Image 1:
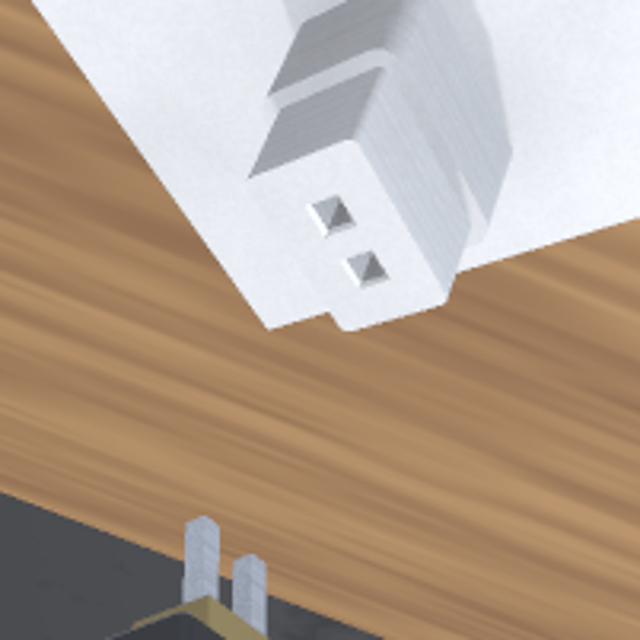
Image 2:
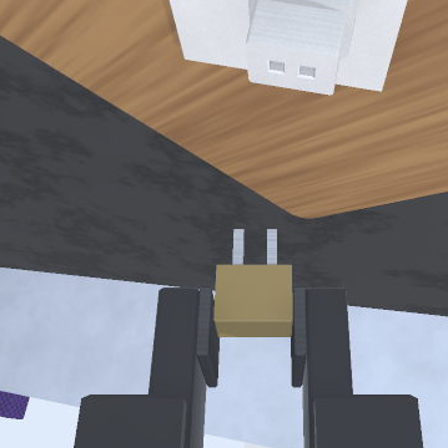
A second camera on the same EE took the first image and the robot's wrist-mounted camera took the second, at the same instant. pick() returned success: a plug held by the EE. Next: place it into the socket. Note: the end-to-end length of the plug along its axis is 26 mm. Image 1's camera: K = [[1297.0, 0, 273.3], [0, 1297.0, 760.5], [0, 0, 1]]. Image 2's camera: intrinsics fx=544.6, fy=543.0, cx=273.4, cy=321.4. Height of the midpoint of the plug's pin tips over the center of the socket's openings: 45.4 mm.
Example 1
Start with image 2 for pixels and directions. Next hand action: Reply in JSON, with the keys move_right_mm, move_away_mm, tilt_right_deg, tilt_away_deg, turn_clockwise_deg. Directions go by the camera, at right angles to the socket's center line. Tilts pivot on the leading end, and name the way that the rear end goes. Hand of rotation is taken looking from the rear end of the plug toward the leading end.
{"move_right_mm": 0.0, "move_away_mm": -0.2, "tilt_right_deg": -9, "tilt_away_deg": 14, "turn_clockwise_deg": 0}
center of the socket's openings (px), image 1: (348, 243)
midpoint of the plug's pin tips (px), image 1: (226, 544)
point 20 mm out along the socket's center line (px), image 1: (299, 365)
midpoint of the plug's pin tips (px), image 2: (255, 231)
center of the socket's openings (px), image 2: (291, 69)
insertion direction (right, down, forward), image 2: [0.20, -0.96, 0.20]
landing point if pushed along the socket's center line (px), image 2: (291, 70)
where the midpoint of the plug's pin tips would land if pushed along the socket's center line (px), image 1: (346, 243)
